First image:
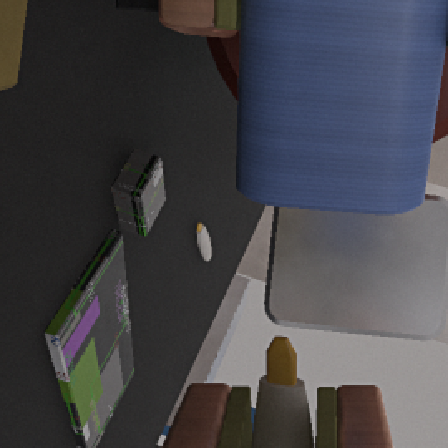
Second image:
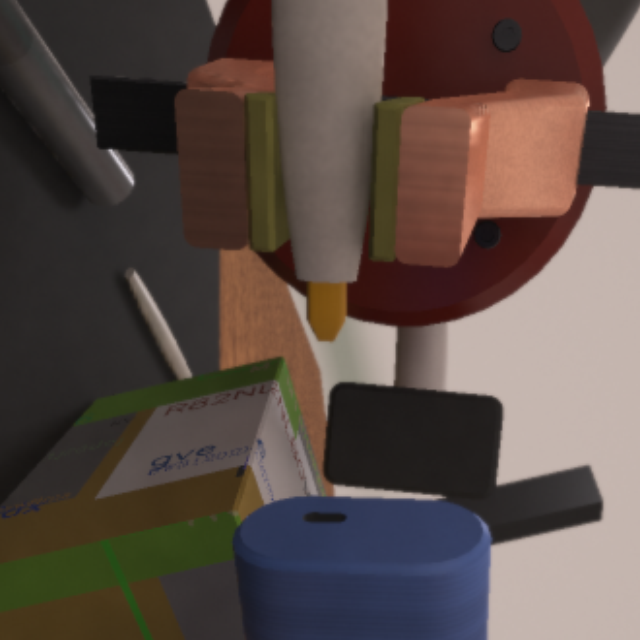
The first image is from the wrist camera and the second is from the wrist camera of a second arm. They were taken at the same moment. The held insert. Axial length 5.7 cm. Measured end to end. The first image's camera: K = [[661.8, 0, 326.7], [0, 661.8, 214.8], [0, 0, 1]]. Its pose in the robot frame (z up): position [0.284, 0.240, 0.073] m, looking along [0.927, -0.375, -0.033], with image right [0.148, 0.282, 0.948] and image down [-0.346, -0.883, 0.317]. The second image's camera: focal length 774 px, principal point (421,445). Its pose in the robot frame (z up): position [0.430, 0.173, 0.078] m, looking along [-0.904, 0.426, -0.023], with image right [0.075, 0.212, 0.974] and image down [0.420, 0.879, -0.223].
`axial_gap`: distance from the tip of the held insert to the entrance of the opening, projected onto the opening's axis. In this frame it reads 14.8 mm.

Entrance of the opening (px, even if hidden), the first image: (299,196)
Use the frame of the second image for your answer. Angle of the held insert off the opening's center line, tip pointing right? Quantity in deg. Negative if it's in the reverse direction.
-3.9
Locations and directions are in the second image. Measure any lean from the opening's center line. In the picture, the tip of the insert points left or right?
left
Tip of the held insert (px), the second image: (325,340)
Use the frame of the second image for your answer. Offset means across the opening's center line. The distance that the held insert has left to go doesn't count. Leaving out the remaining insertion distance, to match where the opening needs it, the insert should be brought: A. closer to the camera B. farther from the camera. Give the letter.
A
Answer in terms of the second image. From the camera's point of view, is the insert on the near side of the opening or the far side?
The far side.
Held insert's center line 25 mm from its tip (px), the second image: (328,69)
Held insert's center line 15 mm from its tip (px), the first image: (282,436)
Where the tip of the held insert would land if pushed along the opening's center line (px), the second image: (333,470)
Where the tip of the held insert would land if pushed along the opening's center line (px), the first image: (288,226)
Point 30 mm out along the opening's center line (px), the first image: (286,390)
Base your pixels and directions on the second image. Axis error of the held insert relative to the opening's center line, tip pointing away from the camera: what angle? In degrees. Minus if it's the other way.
1.0
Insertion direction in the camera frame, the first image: [0.08, -0.93, -0.36]
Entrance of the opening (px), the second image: (324,517)
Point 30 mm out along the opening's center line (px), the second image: (302,199)
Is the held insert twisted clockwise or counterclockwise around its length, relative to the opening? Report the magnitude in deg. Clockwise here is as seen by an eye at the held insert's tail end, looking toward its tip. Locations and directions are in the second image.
Counterclockwise, 11.7 degrees
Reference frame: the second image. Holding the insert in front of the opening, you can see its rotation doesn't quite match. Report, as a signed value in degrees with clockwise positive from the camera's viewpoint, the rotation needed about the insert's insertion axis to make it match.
+11.7 degrees
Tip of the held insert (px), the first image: (281,337)
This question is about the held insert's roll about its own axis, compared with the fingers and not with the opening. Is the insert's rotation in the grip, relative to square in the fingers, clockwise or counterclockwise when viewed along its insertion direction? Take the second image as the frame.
Counterclockwise
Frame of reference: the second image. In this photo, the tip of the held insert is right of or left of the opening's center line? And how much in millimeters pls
Right, 1.3 mm
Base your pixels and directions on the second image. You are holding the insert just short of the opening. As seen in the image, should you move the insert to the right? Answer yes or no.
No
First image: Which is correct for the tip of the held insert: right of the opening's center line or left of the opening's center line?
Left
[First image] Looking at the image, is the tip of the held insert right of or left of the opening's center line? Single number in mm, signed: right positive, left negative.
-1.2
